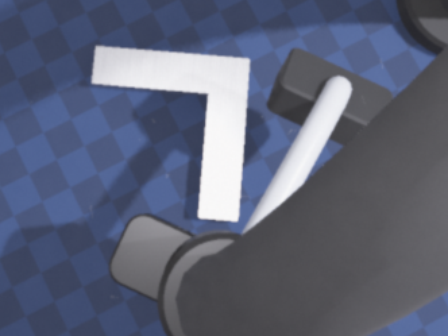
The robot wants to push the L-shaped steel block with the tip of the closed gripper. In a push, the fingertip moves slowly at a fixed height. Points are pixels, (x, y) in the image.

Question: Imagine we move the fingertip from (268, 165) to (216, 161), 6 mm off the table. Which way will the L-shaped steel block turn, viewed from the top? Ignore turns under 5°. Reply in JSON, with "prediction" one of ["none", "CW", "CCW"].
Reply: {"prediction": "CW"}
